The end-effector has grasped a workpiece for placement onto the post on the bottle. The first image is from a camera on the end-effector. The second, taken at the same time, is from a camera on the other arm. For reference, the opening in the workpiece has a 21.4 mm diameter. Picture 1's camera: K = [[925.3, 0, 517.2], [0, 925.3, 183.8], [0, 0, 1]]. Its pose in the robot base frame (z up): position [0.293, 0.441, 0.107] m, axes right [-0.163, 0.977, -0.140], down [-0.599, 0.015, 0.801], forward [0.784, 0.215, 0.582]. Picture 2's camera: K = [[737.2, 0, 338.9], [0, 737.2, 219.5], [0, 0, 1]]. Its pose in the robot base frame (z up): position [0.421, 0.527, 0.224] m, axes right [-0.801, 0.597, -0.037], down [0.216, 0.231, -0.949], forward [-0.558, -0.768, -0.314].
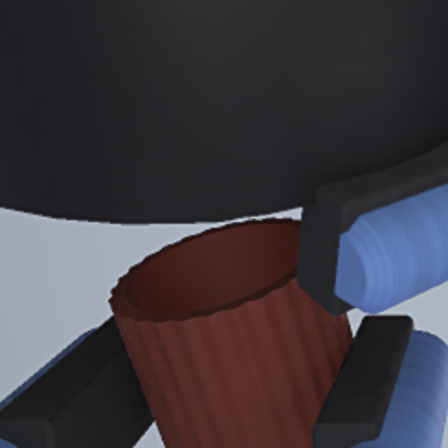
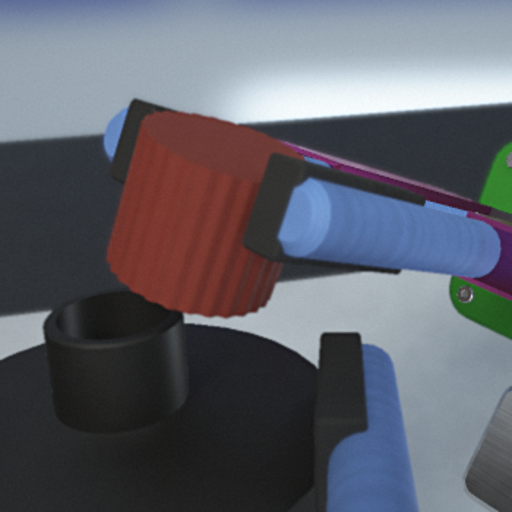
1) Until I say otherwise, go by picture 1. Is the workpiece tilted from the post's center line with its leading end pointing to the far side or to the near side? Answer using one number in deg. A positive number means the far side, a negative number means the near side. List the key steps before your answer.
Leading end at (220, 264)
20 mm back along its center line: (265, 404)
If it were straight, that would be at (231, 383)
The difference has a component of 32.2 px to the near side
At about 5.84 px/mm, that's 32.2 / 5.84 = 5.5 mm
Its tail end leans asin(5.5 / 20) = 16° that way, so its leading end points to the far side
So: 16
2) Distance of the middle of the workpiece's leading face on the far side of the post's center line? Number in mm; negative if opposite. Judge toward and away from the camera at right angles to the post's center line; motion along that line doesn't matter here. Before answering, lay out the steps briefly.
Picture 1: leading end at (220, 264), post at (212, 177)
Picture 2: leading end at (191, 271), post at (114, 313)
Let g be the gap along the axis, d the offset away from picture 1's camera, and s the offset to the right in picture 1
s ≈ 0.0 mm
In picture 1 it looks 10.3 mm out along the axis: 0.83 g - 0.56 d = 10.3
In picture 2 it looks 11.7 mm across the axis (right is positive): -0.98 d + 0.17 s = 11.7
Solving: g = 4.4 mm, d = -11.9 mm
So: -11.9
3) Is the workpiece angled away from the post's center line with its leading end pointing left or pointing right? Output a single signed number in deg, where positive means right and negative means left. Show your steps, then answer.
Leading end at (220, 264)
20 mm back along its center line: (265, 404)
If it were straight, that would be at (231, 383)
The difference has a component of 32.0 px right
At about 8.22 px/mm, that's 32.0 / 8.22 = 3.9 mm
Its tail end leans asin(3.9 / 20) = 11° that way, so its leading end points left
So: -11
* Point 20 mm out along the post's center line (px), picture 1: (223, 297)
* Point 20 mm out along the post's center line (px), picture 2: (100, 181)
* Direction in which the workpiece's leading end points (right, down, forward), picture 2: [-0.34, 0.88, 0.34]
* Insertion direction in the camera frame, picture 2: [0.00, 0.95, 0.32]
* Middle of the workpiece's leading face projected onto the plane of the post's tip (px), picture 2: (193, 297)
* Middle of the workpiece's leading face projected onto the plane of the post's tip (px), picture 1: (217, 235)
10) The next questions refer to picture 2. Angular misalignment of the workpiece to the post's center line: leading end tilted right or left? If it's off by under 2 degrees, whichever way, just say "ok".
Left
